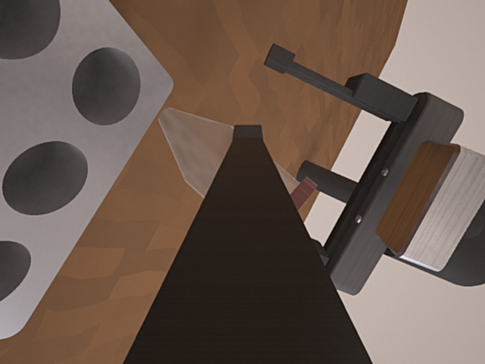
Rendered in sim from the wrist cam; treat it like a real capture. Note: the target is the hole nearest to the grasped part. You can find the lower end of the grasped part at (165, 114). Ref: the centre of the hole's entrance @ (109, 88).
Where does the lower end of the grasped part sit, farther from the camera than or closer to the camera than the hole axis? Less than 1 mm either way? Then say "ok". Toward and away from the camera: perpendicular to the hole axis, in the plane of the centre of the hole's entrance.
Farther

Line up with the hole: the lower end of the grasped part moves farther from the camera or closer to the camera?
Closer

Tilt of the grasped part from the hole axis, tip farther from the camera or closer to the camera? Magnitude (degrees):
Closer, 10°

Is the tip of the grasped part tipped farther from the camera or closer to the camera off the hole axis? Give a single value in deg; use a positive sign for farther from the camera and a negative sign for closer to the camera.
-10

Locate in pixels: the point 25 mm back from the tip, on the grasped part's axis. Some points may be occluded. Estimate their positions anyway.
(210, 154)

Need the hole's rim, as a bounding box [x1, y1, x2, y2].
[71, 47, 140, 125]

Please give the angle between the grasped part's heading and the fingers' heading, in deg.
63°

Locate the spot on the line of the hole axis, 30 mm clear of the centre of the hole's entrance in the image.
(168, 115)

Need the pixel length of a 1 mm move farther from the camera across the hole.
2.3

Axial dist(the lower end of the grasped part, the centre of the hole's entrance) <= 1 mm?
No

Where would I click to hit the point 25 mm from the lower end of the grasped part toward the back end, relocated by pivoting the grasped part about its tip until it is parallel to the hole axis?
(214, 137)

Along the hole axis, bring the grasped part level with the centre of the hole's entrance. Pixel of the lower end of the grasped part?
(134, 100)
